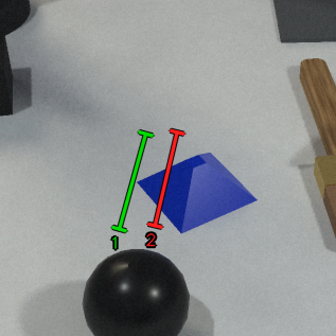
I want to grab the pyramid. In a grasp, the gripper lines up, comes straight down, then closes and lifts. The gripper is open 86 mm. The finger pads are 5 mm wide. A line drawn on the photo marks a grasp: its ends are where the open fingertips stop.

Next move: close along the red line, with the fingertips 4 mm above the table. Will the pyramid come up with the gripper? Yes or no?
No
